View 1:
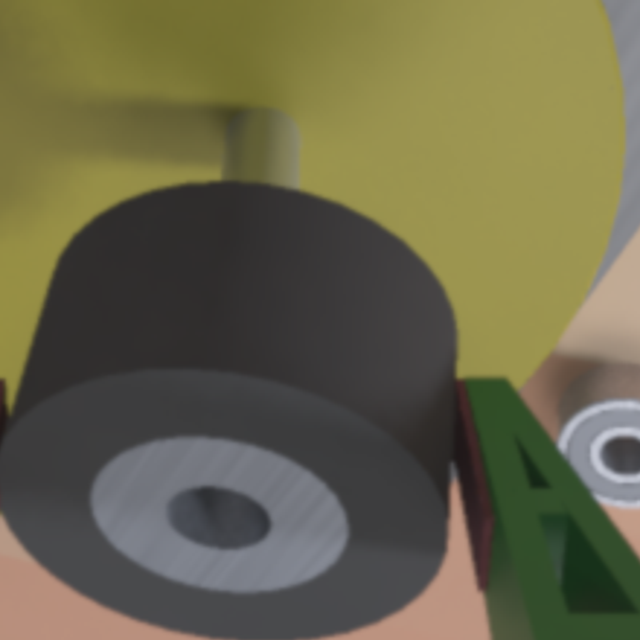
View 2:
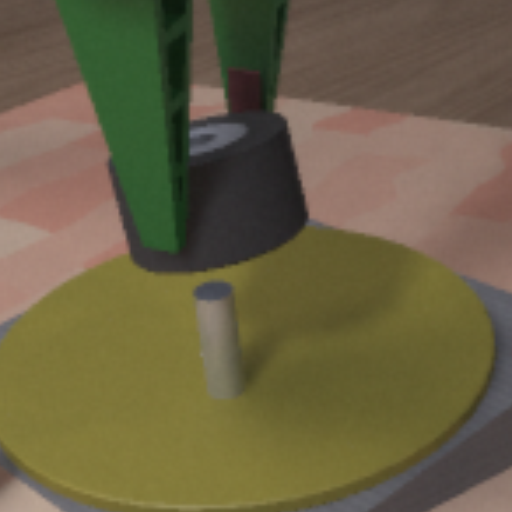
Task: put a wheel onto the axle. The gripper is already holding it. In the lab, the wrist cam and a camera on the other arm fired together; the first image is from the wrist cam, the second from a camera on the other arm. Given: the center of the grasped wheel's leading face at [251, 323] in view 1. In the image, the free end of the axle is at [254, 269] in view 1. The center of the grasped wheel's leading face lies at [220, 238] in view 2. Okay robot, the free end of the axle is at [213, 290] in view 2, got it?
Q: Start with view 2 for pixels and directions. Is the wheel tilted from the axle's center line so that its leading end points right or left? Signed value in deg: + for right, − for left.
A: 6

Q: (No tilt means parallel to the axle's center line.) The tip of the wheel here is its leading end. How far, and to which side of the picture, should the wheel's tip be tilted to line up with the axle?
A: 6° to the left

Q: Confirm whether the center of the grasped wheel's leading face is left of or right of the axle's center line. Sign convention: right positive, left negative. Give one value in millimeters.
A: 3

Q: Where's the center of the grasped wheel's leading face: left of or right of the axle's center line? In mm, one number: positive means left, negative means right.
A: -3

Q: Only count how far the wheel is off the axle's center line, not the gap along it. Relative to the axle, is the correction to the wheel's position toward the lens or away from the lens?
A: Away from the lens

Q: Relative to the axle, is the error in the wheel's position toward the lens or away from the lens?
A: Toward the lens

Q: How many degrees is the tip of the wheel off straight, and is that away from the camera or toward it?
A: 9°, toward the camera

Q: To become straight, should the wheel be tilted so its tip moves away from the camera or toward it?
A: It should be tilted so its tip moves away from the camera.
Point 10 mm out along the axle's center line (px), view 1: [250, 333]
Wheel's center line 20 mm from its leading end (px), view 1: [221, 502]
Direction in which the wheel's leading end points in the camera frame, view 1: [0.14, -0.66, 0.73]
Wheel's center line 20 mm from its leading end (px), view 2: [198, 148]
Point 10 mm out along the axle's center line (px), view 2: [207, 249]
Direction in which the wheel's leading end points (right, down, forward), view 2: [0.24, 0.95, 0.20]
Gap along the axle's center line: 13 mm
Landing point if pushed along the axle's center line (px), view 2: [228, 293]
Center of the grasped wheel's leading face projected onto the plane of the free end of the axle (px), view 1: [256, 241]

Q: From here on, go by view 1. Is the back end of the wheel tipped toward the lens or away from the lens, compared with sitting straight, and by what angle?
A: Away from the lens, 10°

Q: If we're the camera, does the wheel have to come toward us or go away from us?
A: away from us

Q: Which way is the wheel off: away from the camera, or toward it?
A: toward
